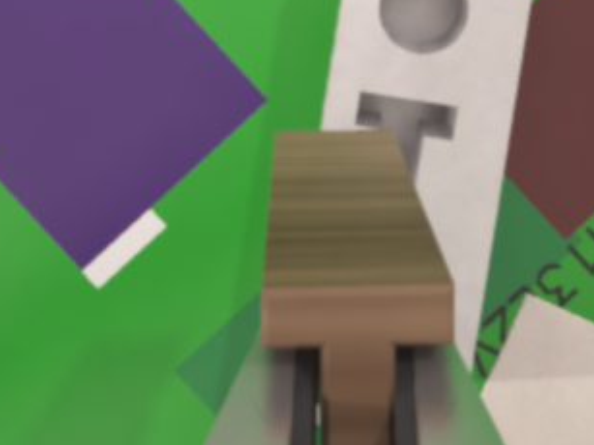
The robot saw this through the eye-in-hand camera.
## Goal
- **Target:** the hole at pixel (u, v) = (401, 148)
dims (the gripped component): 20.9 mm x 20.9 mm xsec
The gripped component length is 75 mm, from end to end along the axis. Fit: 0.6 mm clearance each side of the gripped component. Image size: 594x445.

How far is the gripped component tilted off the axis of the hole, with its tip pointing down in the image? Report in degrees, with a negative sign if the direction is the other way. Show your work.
Tip at (333, 187)
50 mm back along its center line: (347, 294)
If it were straight, that would be at (330, 297)
The difference has a component of 2.0 px up in the image
At about 7.59 px/mm, that's 2.0 / 7.59 = 0.3 mm
Its back end leans asin(0.3 / 50) = 0° that way
Answer: 0
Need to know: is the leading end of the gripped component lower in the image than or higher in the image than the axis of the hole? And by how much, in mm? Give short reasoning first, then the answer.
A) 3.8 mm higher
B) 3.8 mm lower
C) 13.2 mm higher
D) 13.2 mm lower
Tip at (333, 187), hole at (401, 148)
Gap along the axis ≈ 43.6 mm
Pushed straight in, it lands at (335, 131)
Its miss has a component of 17.2 px up in the image
Scale that way ≈ 4.51 px/mm
Offset = 17.2 / 4.51 = 3.8 mm
Answer: A
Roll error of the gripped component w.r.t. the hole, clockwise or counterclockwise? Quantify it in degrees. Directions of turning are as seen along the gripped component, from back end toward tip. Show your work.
Across its tip, its midline runs from (279, 188) to (387, 186)
Matched to the hole, that would run from (280, 179) to (386, 195)
So it's rolled about 9° counterclockwise
Answer: Counterclockwise, 9°
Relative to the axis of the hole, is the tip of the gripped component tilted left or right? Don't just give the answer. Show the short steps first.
Tip at (333, 187)
50 mm back along its center line: (347, 294)
If it were straight, that would be at (330, 297)
The difference has a component of 17.2 px right
At about 7.6 px/mm, that's 17.2 / 7.6 = 2.3 mm
Its back end leans asin(2.3 / 50) = 3° that way, so its tip points left
Answer: Left
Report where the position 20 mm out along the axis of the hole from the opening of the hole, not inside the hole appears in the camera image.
(406, 172)
